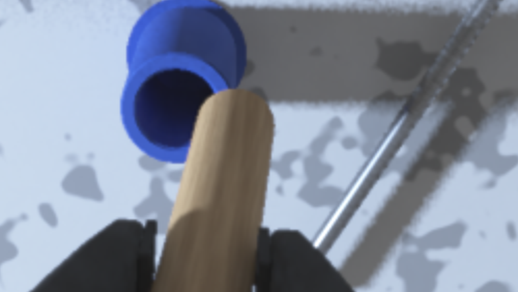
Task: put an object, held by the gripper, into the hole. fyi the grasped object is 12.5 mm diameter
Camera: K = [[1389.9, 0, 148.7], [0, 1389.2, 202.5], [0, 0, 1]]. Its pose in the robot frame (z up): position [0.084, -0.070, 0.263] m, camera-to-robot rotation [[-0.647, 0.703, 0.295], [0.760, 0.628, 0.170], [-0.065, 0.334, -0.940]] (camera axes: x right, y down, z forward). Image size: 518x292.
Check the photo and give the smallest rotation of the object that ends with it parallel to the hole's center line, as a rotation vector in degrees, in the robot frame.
[1, -6, 0]

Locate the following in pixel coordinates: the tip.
(236, 125)

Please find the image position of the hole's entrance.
(177, 109)

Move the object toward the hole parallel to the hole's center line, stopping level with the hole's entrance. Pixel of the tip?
(236, 110)

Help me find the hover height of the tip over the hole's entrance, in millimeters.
8.5

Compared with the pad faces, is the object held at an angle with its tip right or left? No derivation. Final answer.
right

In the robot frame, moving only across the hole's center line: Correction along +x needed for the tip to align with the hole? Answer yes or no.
yes

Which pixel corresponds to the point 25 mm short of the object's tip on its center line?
(223, 188)

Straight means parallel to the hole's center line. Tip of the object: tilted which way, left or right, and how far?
3.3° to the right

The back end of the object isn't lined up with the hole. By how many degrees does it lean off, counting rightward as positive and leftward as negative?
-3.3°

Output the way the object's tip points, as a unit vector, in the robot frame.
[-0.11, -0.01, -0.99]

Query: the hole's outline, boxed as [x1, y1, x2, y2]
[136, 69, 218, 148]

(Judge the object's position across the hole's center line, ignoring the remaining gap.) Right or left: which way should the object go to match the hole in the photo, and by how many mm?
Left, 9.9 mm

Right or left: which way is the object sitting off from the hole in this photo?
right

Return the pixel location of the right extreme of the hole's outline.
(218, 113)

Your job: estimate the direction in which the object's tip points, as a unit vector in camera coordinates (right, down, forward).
[0.13, -0.42, 0.90]

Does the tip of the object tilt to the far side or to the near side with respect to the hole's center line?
near side

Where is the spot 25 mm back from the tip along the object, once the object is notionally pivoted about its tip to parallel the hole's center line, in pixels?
(235, 174)
